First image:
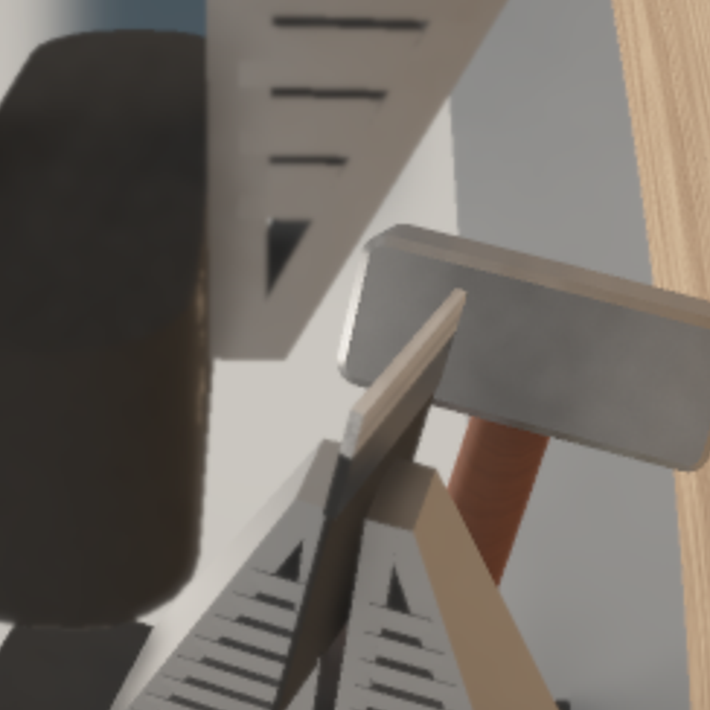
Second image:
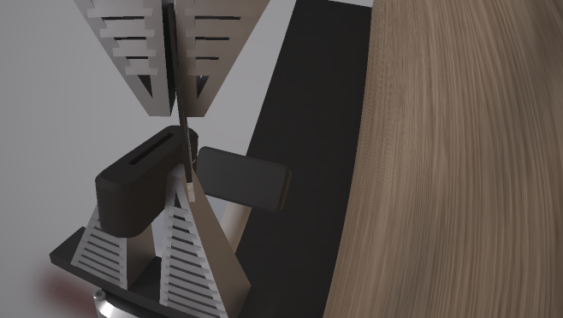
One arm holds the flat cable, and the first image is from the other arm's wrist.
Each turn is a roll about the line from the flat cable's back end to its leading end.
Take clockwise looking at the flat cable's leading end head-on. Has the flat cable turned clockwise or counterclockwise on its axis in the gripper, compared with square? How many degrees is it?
clockwise, 7°
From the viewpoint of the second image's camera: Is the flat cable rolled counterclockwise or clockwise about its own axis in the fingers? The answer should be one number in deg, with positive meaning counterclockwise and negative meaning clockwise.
7
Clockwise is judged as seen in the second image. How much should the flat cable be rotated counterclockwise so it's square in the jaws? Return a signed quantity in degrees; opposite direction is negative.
-7
